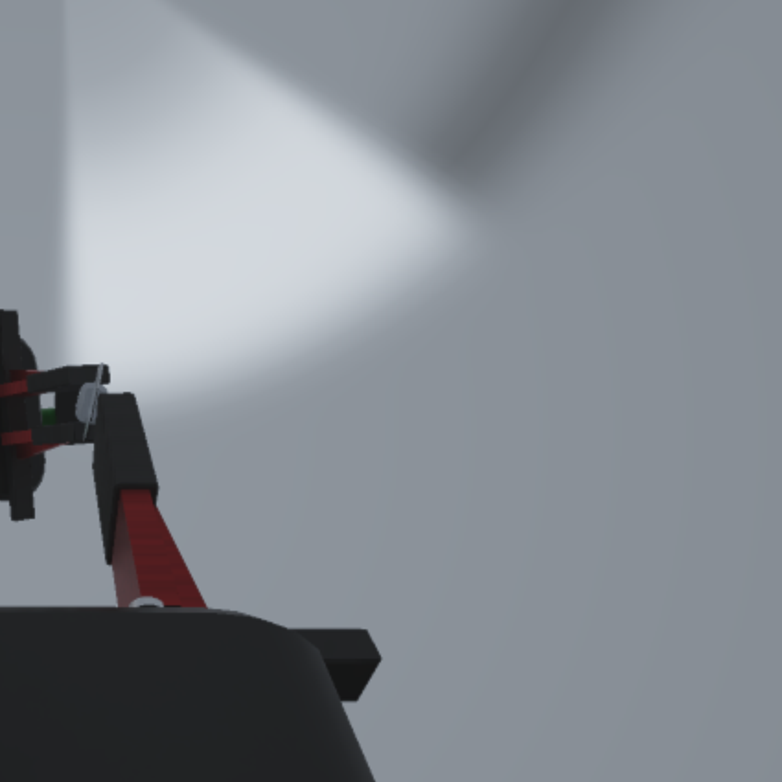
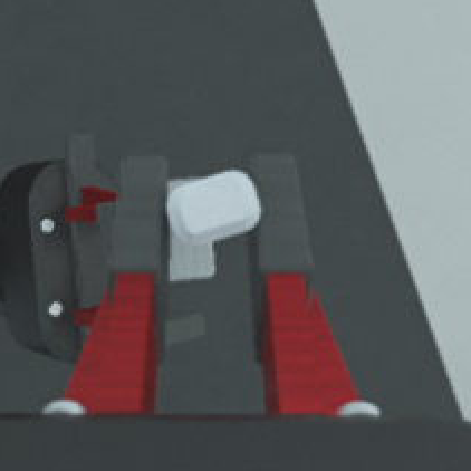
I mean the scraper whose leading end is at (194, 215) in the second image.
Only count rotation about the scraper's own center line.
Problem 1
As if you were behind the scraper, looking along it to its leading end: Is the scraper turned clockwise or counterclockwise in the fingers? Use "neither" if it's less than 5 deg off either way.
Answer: Counterclockwise
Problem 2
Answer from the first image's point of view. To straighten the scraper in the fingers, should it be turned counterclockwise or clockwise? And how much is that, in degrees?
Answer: Counterclockwise, 16.8 deg
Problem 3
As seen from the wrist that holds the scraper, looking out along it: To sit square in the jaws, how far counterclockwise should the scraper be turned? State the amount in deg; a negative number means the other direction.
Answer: -16.8
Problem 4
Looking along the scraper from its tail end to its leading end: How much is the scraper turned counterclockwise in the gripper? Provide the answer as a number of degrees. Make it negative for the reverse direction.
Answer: 16.8
